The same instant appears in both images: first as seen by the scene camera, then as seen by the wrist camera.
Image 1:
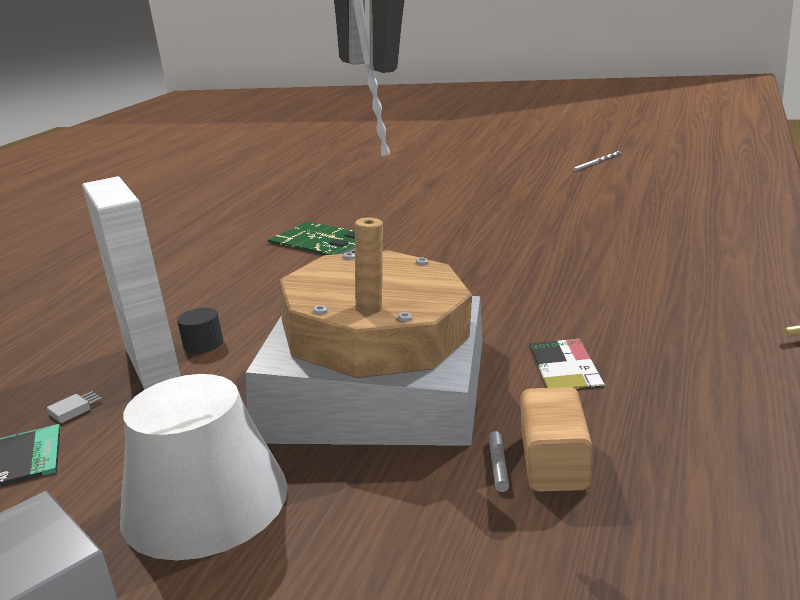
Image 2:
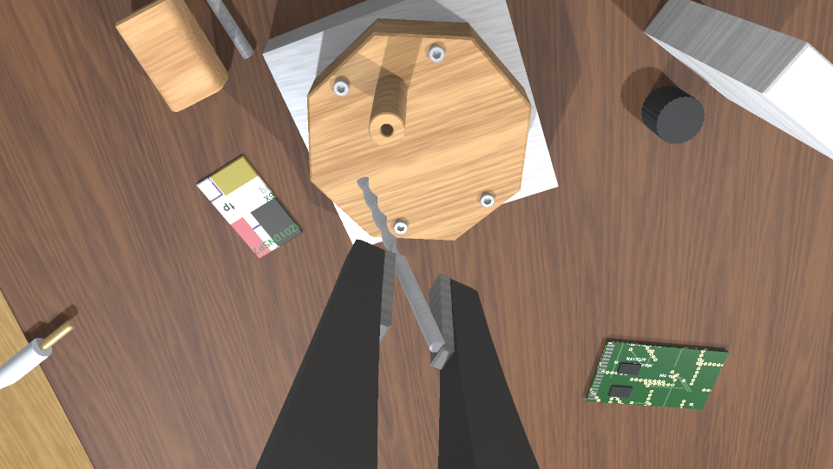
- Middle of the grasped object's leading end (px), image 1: (386, 155)
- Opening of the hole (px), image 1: (368, 221)
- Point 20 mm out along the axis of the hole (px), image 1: (368, 164)
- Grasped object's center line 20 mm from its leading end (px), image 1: (374, 94)
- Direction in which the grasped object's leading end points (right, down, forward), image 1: [0.18, 0.97, 0.14]
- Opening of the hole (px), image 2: (386, 130)
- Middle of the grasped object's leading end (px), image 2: (362, 179)
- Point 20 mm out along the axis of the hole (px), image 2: (382, 161)
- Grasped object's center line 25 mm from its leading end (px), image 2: (392, 247)
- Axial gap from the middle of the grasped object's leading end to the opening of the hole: 23.1 mm
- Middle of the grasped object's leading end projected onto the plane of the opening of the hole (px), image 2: (369, 141)
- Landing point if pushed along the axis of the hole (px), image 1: (385, 221)

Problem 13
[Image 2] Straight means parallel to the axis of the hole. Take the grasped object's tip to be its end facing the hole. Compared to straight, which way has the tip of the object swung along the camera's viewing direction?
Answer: Toward the camera

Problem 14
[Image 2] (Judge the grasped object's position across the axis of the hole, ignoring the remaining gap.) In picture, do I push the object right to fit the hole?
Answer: Yes

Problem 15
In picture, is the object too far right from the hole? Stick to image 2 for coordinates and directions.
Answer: No

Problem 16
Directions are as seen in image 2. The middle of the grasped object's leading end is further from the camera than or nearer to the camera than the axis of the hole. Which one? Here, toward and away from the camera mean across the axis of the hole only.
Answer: Further

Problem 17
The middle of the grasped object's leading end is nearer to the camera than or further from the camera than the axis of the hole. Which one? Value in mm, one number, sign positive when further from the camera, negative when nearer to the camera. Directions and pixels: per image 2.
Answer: 4.0

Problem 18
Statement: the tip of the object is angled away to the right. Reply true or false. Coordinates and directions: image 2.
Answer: false

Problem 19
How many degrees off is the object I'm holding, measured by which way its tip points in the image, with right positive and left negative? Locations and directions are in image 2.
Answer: -19.8°

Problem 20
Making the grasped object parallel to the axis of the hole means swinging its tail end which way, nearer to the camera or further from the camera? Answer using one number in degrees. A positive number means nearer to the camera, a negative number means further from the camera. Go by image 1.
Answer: 17.8
